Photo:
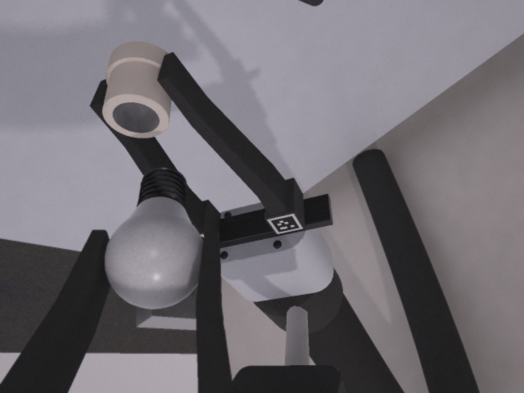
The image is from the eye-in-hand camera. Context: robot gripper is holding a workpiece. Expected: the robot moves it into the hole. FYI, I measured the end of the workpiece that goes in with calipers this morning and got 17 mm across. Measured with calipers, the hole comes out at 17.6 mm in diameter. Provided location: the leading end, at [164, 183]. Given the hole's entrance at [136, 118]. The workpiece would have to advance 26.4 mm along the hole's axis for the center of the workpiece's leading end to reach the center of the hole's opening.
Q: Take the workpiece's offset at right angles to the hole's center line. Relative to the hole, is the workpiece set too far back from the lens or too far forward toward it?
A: Too far back from the lens, 2.5 mm.

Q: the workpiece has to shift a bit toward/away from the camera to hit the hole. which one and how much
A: toward, 2.5 mm

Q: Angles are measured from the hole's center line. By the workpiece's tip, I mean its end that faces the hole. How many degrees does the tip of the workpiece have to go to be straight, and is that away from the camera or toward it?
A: 18°, toward the camera

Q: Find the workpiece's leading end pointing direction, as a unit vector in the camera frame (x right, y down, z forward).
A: [-0.11, -0.66, 0.74]

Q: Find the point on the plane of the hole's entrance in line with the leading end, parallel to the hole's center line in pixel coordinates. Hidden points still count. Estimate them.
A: [170, 128]

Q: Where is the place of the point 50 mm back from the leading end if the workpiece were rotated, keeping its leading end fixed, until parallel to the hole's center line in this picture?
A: [149, 321]
